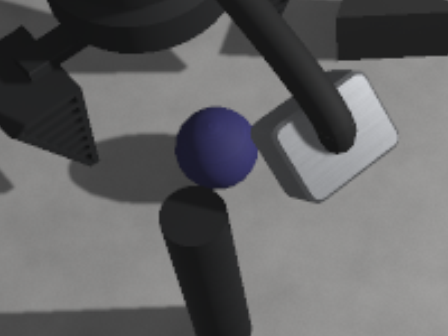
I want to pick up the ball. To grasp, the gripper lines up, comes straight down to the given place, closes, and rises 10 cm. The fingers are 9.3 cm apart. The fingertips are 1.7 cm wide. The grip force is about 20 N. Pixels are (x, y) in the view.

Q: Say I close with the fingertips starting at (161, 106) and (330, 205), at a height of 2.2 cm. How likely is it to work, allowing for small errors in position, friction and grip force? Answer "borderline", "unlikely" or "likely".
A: likely
